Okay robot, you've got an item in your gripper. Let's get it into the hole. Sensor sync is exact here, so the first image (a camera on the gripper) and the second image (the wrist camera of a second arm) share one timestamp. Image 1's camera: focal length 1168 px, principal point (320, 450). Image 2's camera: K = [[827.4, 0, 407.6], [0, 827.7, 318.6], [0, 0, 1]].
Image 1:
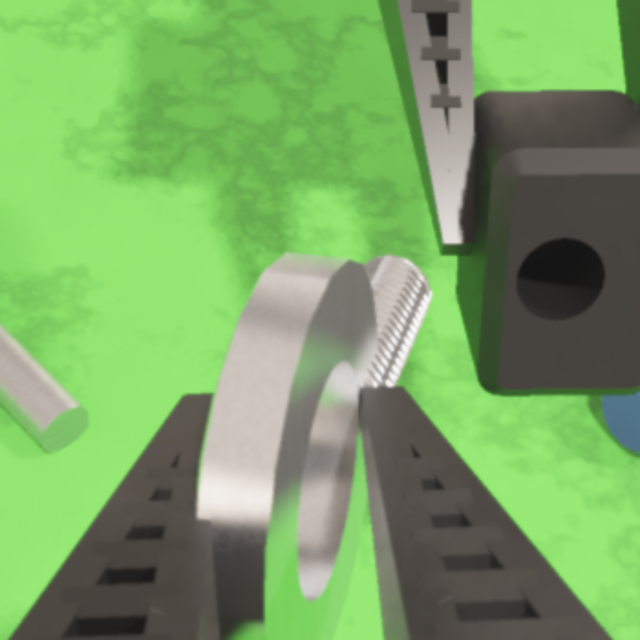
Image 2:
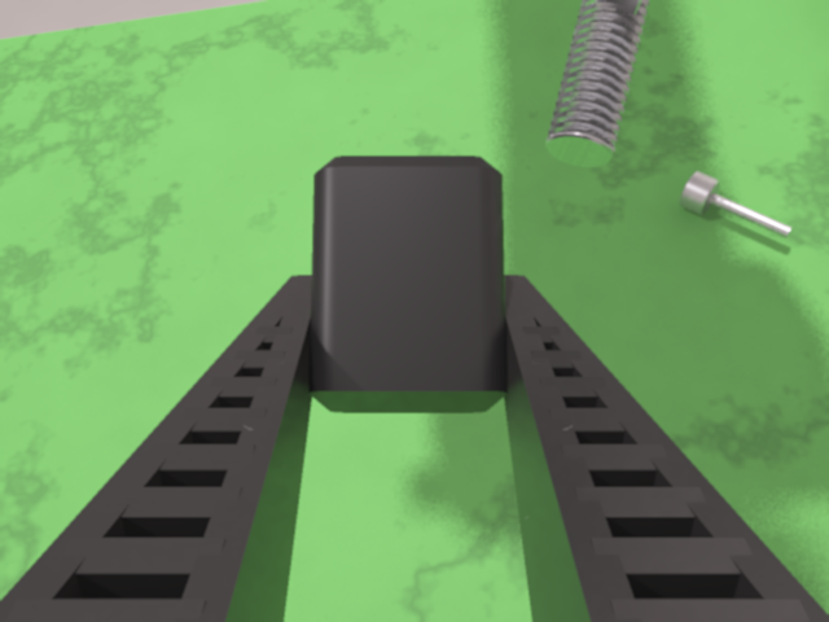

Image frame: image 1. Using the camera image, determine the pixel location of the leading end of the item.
(391, 291)

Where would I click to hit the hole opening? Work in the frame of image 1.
(560, 280)

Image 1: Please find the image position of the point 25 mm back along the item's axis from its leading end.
(341, 391)

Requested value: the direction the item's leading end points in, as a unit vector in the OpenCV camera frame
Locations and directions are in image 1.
[0.26, -0.53, 0.81]

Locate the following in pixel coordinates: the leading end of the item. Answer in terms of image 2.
(578, 152)

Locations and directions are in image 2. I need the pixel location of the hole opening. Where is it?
(427, 192)

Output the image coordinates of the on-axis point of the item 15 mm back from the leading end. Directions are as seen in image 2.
(600, 60)

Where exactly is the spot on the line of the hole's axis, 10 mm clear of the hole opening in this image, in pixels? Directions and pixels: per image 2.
(426, 126)

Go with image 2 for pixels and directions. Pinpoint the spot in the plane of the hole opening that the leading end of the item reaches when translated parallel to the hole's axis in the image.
(579, 189)

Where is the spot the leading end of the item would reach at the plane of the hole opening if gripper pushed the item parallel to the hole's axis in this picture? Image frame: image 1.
(389, 273)

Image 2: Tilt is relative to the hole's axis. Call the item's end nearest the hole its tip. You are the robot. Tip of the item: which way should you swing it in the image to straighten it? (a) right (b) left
a

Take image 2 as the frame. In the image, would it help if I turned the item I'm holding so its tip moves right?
Yes

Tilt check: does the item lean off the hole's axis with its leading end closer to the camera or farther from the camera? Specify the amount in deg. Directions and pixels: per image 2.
4° closer

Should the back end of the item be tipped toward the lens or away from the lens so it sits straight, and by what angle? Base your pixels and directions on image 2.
Toward the lens, 4°

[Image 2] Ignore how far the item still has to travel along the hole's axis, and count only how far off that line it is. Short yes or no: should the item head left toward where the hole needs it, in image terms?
Yes

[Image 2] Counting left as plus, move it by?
21.6 mm
